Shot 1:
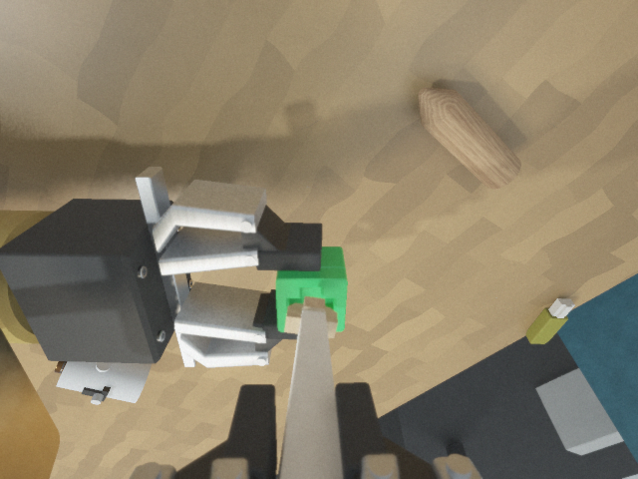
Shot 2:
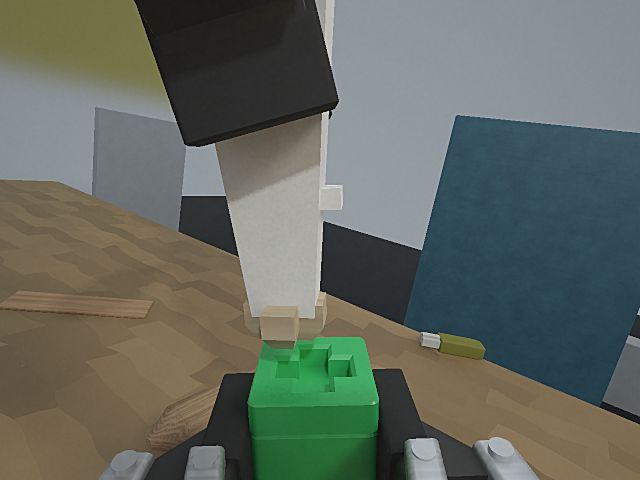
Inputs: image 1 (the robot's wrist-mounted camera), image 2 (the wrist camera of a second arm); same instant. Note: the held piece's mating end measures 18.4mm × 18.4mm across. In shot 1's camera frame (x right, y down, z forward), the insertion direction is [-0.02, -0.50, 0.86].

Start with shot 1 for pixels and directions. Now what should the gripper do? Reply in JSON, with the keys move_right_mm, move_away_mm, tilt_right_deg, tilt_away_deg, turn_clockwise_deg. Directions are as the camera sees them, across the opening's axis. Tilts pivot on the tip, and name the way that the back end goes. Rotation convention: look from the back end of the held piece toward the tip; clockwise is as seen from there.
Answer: {"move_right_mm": 0.1, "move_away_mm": 6.0, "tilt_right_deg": 2, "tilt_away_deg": 2, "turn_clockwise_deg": -8}
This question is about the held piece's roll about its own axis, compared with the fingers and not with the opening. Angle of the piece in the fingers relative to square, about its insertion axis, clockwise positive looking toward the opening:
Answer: +8.2°
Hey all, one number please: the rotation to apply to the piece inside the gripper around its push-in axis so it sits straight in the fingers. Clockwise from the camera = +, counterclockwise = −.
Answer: -8.2°
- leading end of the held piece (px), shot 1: (311, 310)
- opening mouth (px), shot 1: (311, 307)
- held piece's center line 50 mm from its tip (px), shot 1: (307, 432)
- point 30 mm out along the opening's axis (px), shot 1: (312, 365)
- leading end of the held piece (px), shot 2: (288, 334)
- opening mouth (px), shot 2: (313, 365)
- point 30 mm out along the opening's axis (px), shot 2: (311, 250)
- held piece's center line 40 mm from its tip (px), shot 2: (275, 167)
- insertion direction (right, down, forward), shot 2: [0.01, 0.97, 0.25]
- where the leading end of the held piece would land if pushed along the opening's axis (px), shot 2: (289, 366)
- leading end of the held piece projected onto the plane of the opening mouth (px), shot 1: (311, 295)
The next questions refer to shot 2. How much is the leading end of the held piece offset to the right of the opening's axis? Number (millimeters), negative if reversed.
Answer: -6.0
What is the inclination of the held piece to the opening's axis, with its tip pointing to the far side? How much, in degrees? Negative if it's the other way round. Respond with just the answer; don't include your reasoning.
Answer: 1.5
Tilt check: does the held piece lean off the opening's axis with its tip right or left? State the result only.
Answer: right
